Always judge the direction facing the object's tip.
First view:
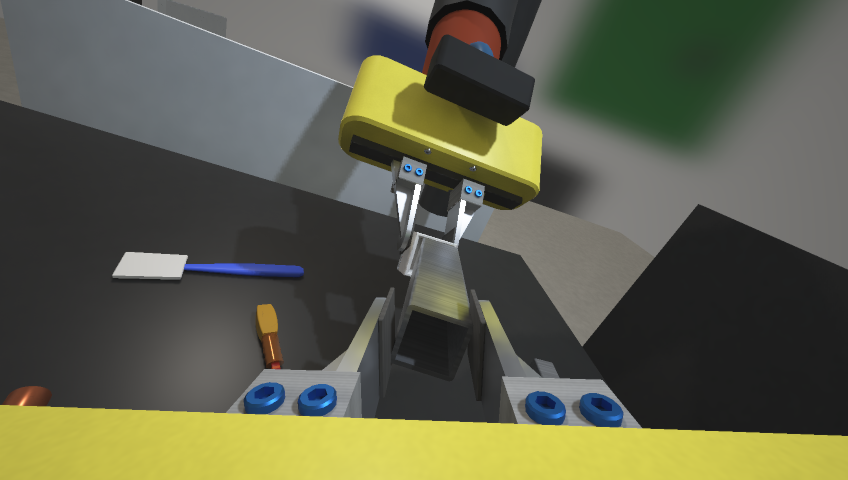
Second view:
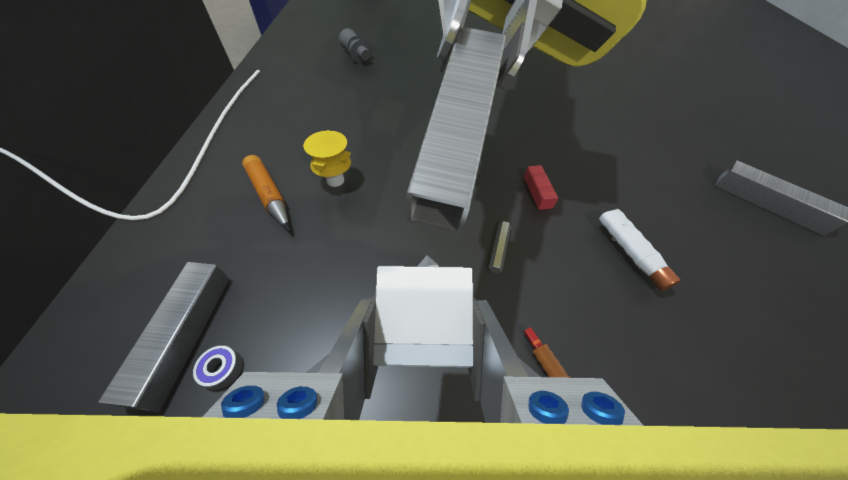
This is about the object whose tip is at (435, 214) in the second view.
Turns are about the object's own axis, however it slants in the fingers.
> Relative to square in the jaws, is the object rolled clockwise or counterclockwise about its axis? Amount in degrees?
counterclockwise, 18°

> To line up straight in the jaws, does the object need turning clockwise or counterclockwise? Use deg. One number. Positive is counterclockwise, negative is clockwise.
-18
